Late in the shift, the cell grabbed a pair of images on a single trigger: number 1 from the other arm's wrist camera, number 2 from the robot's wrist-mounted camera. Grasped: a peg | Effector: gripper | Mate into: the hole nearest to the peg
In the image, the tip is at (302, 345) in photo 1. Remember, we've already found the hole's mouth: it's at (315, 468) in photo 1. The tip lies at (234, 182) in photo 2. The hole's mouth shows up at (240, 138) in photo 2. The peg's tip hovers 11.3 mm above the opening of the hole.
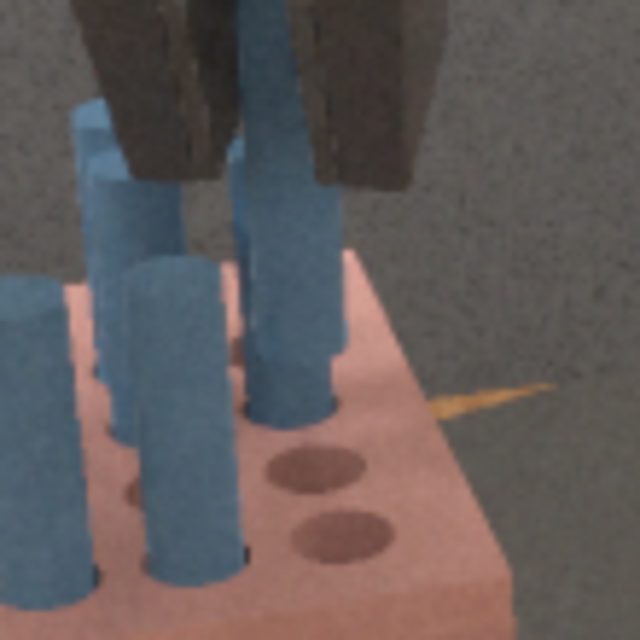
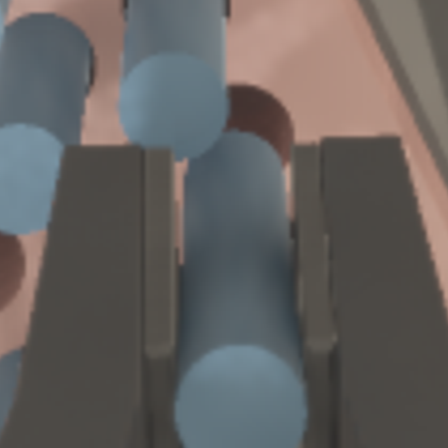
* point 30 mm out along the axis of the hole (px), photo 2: (247, 290)

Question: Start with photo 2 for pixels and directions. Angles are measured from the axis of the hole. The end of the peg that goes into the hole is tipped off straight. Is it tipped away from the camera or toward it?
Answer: away

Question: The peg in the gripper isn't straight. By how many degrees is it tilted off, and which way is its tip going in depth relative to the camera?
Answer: 3°, tip away from the camera
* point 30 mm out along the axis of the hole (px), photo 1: (294, 138)

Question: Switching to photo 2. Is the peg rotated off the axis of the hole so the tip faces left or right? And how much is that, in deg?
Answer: 0°
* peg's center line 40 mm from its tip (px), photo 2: (240, 393)
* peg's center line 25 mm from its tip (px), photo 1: (286, 57)
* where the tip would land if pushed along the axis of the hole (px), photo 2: (232, 131)
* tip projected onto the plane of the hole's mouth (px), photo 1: (310, 465)

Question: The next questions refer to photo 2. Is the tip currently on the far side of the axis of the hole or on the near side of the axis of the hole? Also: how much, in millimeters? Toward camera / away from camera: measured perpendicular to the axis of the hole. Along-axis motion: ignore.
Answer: near side, 0.5 mm
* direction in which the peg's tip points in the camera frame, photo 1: [0.01, 0.93, 0.37]

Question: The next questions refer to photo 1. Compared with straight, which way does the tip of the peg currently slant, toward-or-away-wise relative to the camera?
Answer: Toward the camera

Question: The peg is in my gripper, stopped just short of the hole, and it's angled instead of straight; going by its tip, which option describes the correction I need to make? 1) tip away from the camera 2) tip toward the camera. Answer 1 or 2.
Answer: 1

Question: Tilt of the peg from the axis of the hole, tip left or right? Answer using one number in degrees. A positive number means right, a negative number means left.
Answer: 0
